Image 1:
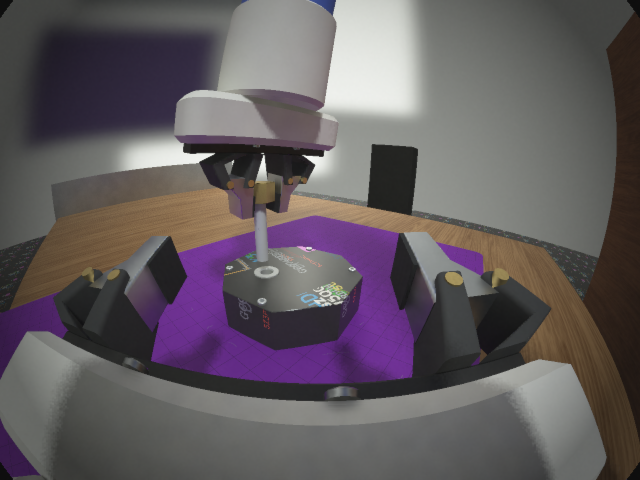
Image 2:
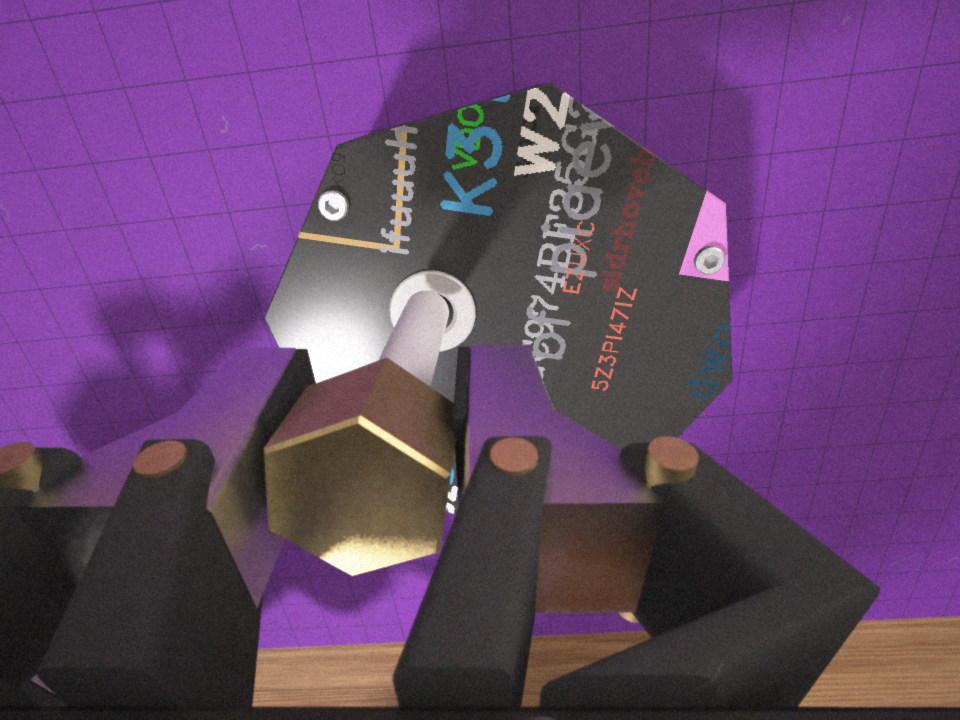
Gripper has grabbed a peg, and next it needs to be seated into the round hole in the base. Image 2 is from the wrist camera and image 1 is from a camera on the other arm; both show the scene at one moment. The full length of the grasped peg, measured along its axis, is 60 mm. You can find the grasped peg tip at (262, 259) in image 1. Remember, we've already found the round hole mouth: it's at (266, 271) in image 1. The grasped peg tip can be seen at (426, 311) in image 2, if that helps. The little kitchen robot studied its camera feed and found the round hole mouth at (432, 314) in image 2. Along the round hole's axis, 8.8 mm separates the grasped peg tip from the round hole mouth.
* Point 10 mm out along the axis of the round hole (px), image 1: (266, 259)
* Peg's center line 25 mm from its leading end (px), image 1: (260, 228)
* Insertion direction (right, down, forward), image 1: [-0.05, 0.95, 0.32]
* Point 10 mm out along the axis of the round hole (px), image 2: (427, 331)
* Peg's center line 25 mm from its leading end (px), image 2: (407, 363)
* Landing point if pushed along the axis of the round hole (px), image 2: (431, 297)
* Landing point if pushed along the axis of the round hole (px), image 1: (263, 269)
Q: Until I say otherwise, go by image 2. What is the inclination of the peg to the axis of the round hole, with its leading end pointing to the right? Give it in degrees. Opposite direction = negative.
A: +1
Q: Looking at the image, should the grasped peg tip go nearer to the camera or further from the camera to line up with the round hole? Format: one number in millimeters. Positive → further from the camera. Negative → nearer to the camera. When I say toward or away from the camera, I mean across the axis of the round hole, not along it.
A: +4.1
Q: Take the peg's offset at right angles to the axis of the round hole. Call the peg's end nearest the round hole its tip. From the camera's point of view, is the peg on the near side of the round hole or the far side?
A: The near side.
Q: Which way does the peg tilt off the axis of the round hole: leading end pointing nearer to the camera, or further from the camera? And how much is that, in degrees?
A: Further, 1 deg
